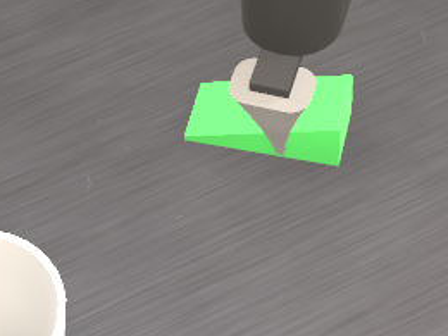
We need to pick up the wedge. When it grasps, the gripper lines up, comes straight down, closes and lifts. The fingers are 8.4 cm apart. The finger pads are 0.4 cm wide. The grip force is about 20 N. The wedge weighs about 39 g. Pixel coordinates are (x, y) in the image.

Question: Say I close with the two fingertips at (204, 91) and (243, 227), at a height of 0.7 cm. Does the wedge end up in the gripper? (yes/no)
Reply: no
